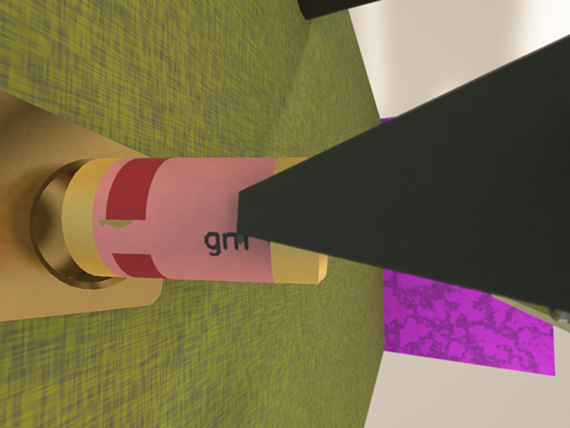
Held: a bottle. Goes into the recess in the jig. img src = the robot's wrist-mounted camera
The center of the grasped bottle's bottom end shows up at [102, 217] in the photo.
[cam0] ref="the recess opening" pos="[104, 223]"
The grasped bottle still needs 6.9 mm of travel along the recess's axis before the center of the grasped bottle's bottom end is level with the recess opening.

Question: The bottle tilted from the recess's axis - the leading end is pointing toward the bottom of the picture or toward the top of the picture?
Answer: Up
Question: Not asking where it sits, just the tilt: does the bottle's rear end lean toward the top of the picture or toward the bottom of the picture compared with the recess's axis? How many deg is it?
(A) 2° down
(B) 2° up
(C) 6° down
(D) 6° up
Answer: A
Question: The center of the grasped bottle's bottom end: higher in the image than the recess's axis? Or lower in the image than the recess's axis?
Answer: Higher
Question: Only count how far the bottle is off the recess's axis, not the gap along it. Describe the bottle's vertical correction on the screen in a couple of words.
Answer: Move it down
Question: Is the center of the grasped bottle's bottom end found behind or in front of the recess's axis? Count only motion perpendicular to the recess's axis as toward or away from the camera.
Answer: In front
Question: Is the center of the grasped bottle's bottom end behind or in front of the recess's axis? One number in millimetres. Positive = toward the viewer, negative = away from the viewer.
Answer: 5.3
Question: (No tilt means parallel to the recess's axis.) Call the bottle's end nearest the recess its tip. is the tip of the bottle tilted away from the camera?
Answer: no
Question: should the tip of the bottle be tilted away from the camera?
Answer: yes
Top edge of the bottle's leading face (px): [103, 166]
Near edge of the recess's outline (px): [38, 225]
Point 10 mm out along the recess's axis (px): [126, 223]
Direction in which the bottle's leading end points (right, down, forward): [-1.00, -0.02, 0.10]
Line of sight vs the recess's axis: 36°
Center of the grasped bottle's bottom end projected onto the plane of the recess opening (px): [87, 217]
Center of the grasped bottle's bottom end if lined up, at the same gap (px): [119, 223]
